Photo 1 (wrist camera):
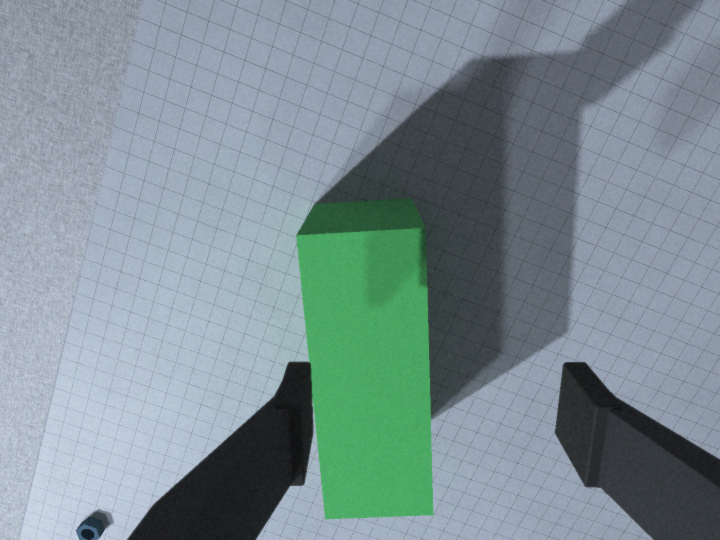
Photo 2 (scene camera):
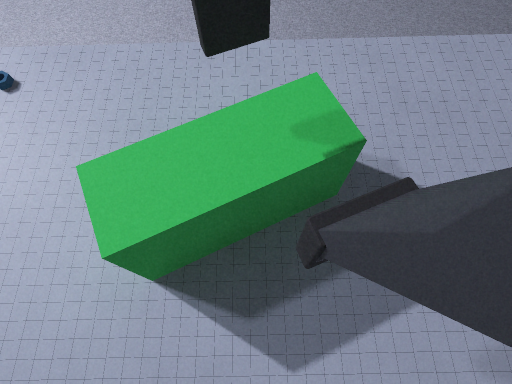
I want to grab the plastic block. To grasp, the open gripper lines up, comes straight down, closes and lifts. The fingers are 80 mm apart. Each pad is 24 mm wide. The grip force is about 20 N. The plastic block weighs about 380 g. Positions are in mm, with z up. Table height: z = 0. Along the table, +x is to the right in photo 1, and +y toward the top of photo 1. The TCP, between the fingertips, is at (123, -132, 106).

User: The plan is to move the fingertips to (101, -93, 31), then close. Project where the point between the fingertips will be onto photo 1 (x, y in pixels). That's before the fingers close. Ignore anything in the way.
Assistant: (368, 229)

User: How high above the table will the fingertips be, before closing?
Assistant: 31 mm

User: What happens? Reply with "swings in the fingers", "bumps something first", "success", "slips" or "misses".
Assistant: success
